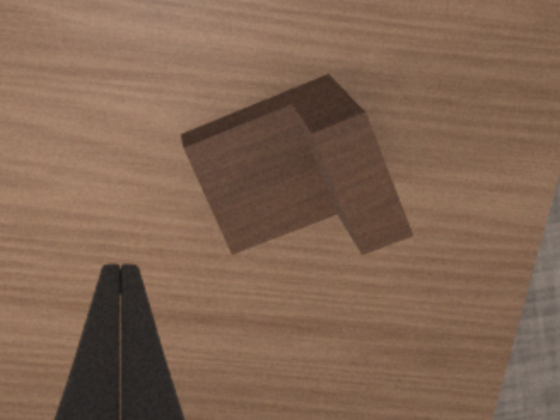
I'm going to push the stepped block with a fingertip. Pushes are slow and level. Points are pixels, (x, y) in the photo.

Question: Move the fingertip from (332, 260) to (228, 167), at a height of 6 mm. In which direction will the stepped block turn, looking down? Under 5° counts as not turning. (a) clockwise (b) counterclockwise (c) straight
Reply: a
